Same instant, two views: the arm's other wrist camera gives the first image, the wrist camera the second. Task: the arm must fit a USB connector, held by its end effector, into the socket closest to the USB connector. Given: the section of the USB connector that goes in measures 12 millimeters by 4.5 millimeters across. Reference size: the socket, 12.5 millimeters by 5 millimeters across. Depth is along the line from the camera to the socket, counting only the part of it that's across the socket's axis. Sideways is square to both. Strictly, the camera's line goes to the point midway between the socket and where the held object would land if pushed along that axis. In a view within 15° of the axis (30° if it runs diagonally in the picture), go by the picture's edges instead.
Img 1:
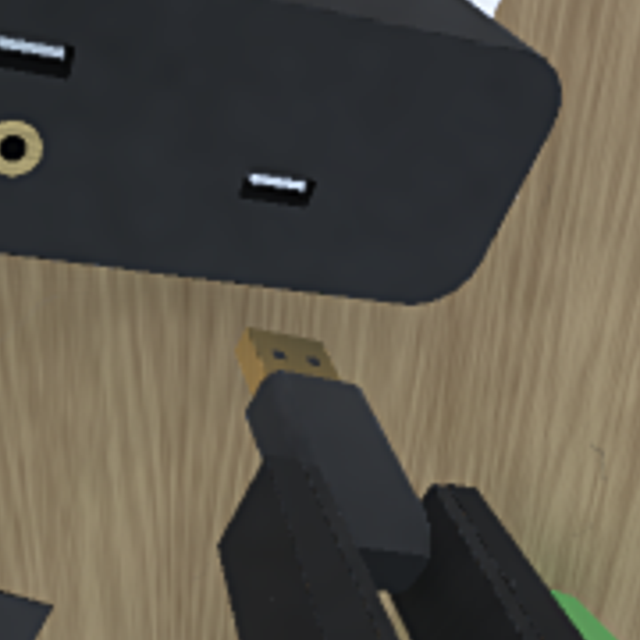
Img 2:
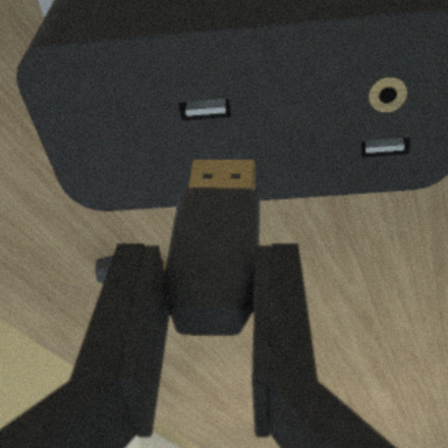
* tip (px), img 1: [277, 345]
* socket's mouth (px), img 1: [277, 189]
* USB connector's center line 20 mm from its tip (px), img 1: [321, 442]
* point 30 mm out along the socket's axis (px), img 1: [336, 288]
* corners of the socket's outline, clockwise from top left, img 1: [247, 169], [317, 181], [306, 208], [237, 197]
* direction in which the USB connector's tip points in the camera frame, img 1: [-0.14, -0.64, 0.75]
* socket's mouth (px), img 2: [204, 109]
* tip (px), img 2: [224, 168]
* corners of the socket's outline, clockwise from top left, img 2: [177, 102], [228, 98], [231, 117], [181, 121]
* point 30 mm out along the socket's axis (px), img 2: [193, 185]
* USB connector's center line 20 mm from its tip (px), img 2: [217, 234]
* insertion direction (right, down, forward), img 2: [0.00, -0.76, 0.65]
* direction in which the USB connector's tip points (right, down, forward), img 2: [0.01, -0.74, 0.67]
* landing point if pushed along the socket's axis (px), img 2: [233, 78]
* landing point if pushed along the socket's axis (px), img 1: [219, 221]
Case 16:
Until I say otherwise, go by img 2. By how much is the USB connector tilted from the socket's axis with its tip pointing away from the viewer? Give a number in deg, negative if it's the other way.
+1
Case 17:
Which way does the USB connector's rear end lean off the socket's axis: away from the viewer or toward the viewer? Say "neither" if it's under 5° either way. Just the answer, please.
neither
